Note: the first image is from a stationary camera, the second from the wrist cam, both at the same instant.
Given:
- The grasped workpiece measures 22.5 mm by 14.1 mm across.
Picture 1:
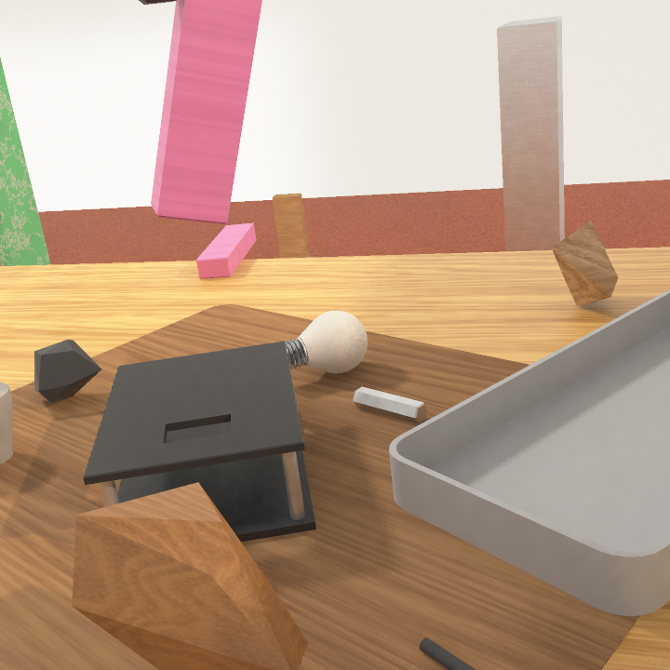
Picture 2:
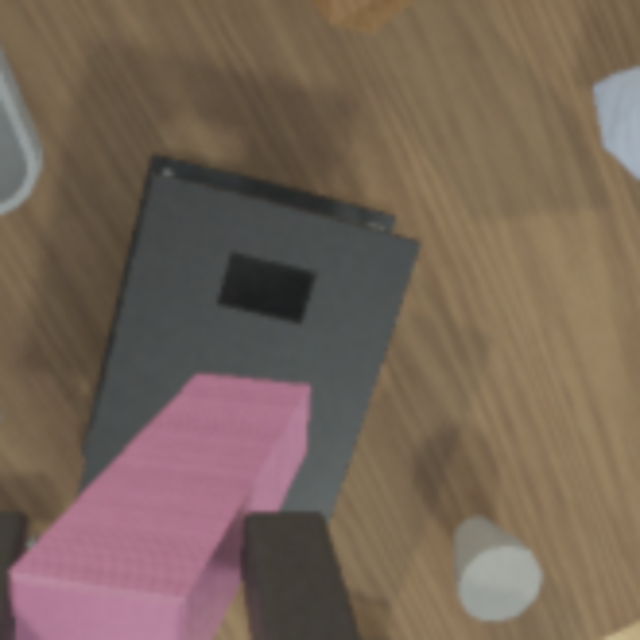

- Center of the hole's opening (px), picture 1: [197, 428]
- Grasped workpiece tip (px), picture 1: [188, 215]
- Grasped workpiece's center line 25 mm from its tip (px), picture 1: [199, 138]
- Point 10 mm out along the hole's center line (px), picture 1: [192, 402]
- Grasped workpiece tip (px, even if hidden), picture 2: [252, 412]
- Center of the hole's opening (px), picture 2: [267, 288]
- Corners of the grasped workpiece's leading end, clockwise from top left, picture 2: [202, 377], [306, 387], [302, 448], [200, 436]
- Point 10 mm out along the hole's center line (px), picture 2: [271, 299]
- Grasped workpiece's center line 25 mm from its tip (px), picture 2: [224, 452]
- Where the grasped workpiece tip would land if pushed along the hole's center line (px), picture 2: [225, 306]
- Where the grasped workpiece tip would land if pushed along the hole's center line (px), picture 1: [223, 415]

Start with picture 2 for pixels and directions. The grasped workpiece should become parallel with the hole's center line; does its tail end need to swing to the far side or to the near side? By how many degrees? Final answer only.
10° to the far side

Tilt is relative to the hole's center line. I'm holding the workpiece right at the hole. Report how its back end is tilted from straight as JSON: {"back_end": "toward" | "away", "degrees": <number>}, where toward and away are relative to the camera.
{"back_end": "toward", "degrees": 10}

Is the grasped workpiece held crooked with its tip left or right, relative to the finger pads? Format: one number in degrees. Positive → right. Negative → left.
17

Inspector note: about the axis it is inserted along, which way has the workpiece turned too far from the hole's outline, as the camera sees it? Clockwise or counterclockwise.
counterclockwise

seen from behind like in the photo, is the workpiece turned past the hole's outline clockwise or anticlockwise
anticlockwise

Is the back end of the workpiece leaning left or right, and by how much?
Left, 14°

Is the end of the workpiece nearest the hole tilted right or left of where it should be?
right

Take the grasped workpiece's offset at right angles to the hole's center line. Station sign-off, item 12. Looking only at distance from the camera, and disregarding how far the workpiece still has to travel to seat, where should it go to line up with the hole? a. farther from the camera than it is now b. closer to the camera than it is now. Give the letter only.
b

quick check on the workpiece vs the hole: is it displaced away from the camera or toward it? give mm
away from the camera, 1.2 mm
